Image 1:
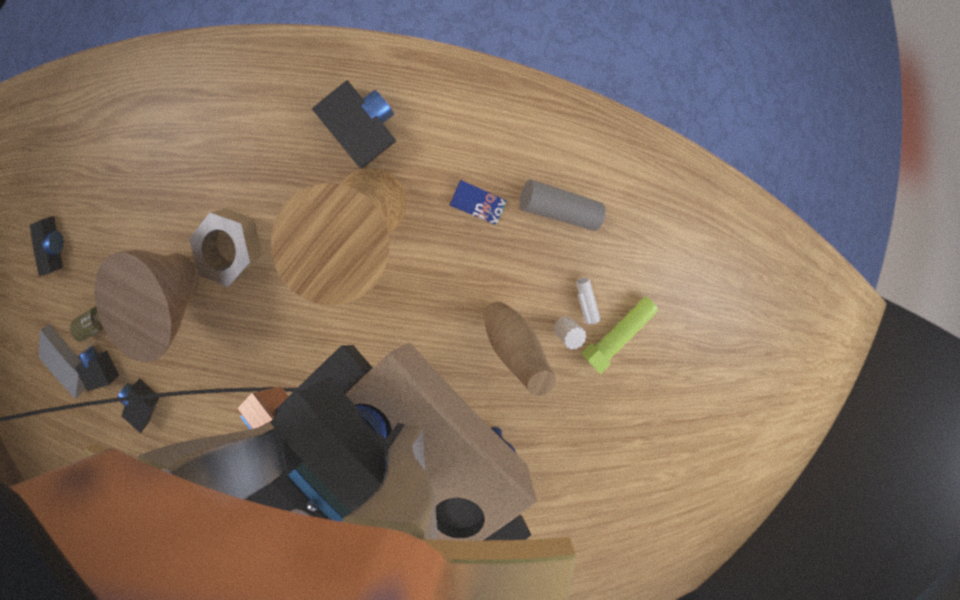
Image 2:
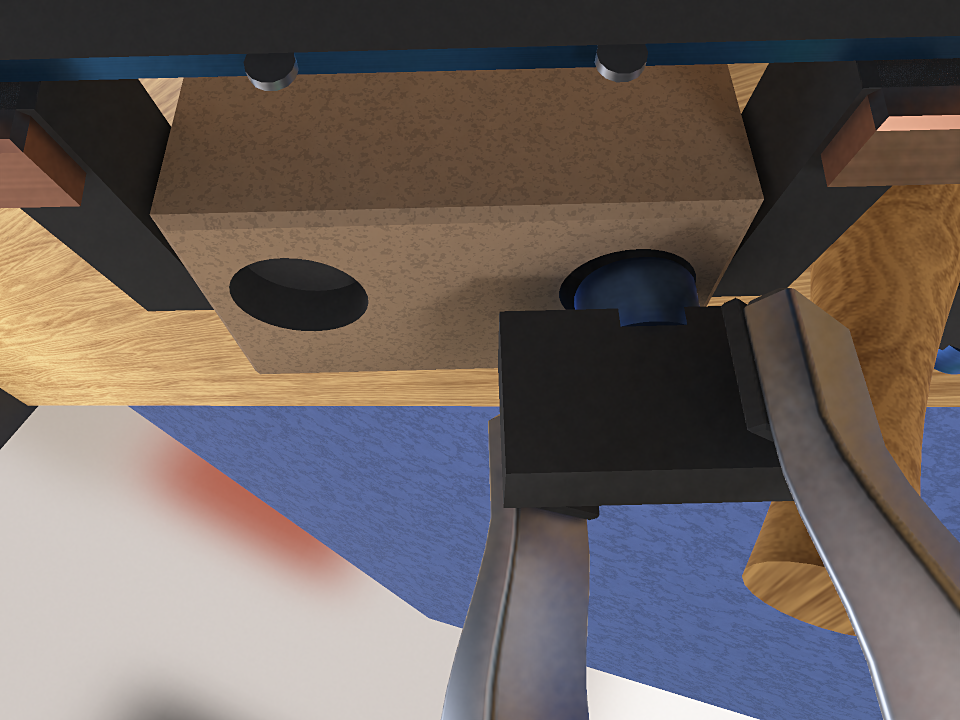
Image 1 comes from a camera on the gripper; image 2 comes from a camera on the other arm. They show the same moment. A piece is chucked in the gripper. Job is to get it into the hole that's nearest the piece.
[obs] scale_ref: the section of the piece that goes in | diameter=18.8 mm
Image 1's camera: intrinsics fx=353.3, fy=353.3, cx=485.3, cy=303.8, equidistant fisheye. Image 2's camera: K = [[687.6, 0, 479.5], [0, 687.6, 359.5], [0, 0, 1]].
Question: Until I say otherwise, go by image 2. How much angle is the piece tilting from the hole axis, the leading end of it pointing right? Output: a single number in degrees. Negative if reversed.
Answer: 0
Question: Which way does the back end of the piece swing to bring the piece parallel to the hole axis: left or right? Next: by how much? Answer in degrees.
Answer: 0°
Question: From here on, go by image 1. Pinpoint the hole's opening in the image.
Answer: [365, 429]
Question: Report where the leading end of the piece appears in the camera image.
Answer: [363, 428]
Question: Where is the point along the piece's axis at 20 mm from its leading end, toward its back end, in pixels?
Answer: [344, 447]
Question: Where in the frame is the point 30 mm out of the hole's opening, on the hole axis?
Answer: [335, 461]
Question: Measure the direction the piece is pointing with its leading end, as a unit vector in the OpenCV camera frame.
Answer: [0.00, 0.00, 1.00]
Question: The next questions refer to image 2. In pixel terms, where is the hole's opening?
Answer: [626, 289]
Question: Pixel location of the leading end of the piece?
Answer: [633, 290]
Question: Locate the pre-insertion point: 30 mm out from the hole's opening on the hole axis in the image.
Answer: [652, 470]
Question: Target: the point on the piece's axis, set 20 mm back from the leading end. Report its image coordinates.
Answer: [650, 405]
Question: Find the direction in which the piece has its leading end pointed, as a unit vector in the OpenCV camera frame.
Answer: [-0.02, -0.89, 0.46]
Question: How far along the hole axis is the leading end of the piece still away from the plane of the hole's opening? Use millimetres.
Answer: 0.2 mm
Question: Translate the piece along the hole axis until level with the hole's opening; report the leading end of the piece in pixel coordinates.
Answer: [633, 289]
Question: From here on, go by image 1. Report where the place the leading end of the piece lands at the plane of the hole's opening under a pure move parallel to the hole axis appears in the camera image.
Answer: [363, 427]
